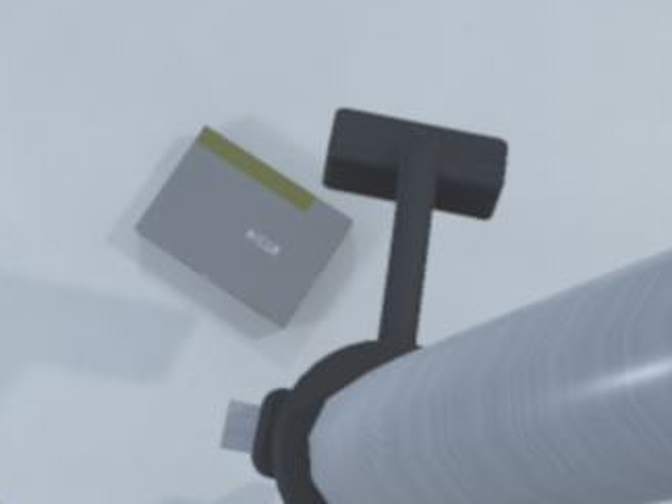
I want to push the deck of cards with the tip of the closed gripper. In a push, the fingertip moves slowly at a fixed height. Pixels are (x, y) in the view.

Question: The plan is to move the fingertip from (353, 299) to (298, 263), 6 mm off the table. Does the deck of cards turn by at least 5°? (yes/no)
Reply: no
